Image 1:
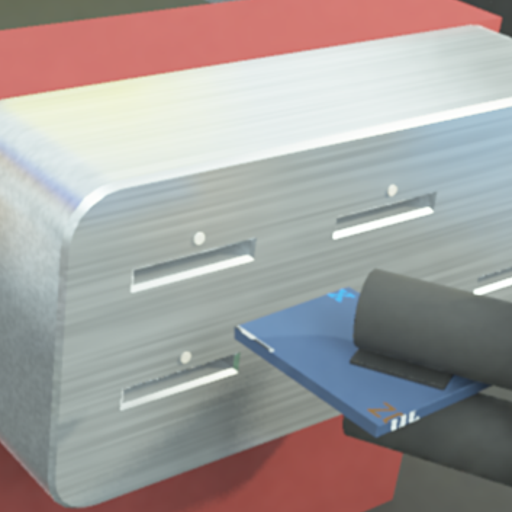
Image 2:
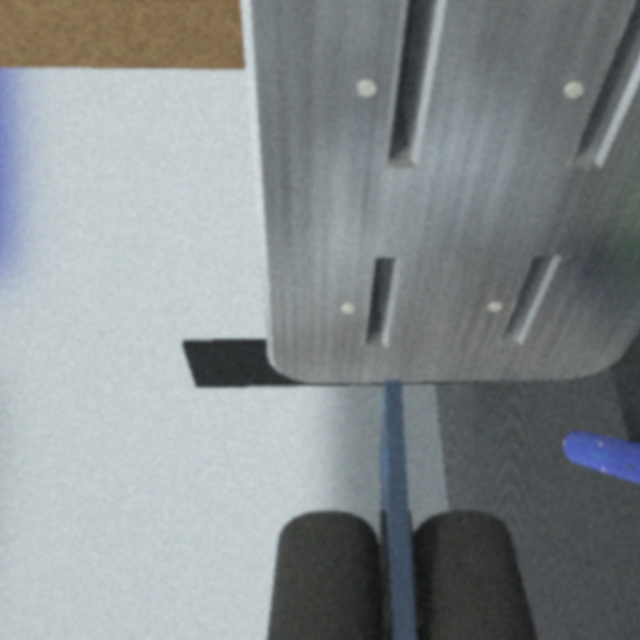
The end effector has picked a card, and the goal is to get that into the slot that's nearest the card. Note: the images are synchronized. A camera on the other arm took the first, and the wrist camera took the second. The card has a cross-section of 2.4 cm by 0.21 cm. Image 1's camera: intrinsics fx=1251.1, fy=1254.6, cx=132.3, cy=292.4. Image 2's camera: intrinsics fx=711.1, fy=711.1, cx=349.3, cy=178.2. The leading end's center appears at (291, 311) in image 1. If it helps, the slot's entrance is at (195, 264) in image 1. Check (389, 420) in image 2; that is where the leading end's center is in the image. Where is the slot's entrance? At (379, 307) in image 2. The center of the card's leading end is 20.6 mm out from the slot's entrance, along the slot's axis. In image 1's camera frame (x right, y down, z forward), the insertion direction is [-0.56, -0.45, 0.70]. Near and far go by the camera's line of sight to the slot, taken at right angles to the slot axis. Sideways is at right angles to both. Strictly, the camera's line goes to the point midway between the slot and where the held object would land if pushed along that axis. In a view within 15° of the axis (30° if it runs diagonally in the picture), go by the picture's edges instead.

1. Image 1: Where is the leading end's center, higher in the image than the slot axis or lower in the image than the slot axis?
higher
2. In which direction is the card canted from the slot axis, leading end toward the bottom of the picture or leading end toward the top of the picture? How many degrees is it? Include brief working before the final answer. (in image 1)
Leading end at (291, 311)
30 mm back along its center line: (428, 398)
If it were straight, that would be at (426, 406)
The difference has a component of 7.4 px toward the top of the picture
At about 6.97 px/mm, that's 7.4 / 6.97 = 1.1 mm
Its back end leans asin(1.1 / 30) = 2° that way, so its leading end points toward the bottom of the picture
Final answer: down, 2°
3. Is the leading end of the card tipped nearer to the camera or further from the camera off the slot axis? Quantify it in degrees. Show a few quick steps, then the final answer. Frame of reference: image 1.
If it were straight, the card would be seen about 52° from end-on
It's seen about 51° from end-on
Its back end leans 52 - 51 = 1° nearer to the camera, so its leading end points further from the camera
Final answer: further, 1°
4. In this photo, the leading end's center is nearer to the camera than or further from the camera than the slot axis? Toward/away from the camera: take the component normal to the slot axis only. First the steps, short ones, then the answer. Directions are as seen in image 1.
Image 1: leading end at (291, 311), slot at (195, 264)
Image 2: leading end at (389, 420), slot at (379, 307)
Let g be the gap along the axis, d the offset away from image 1's camera, and s the offset downward in image 1
s ≈ -2.9 mm
In image 1 it looks 17.0 mm out along the axis: 0.73 g + 0.68 d + 0.01 s = 17.0
In image 2 it looks 15.3 mm out along the axis: 0.85 g - 0.37 d + 0.38 s = 15.3
Solving: g = 20.6 mm, d = 2.9 mm
Final answer: further
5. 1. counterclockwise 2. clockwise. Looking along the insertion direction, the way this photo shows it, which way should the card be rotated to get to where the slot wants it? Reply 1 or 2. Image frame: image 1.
2
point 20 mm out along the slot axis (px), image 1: (269, 318)
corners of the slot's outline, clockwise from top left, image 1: (136, 271), (253, 241), (251, 257), (134, 287)
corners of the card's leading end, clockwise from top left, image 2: (384, 378), (401, 378), (393, 455), (379, 455)
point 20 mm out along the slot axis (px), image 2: (390, 428)
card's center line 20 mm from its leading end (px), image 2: (395, 585)
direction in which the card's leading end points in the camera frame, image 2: [0.00, -0.73, 0.68]
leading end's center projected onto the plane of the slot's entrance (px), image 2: (378, 292)
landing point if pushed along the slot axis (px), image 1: (214, 256)
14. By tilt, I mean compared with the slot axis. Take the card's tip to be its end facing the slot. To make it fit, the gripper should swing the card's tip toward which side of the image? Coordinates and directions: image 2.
Left
